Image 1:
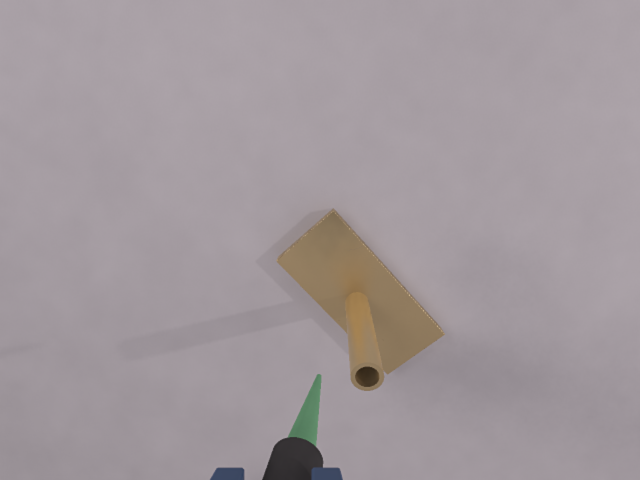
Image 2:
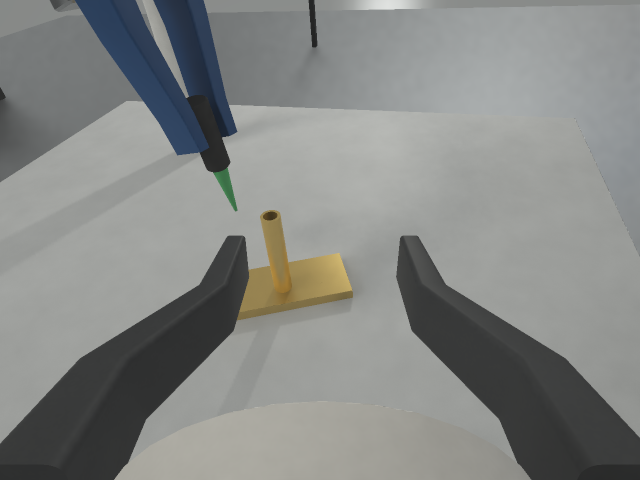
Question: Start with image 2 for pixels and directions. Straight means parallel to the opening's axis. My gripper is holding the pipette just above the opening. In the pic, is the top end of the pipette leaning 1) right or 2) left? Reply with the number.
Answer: 2
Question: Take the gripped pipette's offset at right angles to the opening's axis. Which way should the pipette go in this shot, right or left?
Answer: It should go right.
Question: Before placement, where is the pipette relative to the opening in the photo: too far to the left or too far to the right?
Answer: It's too far to the left.
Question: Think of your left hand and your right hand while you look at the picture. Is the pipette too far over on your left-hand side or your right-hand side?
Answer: It's too far over on the left-hand side.
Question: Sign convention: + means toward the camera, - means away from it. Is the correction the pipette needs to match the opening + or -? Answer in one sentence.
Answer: The correction is -.
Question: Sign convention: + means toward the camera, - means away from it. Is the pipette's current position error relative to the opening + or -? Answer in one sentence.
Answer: The error is +.
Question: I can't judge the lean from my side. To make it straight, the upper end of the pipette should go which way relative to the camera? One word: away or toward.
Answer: away
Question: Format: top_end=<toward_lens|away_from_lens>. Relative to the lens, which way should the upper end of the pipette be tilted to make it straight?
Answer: top_end=away_from_lens
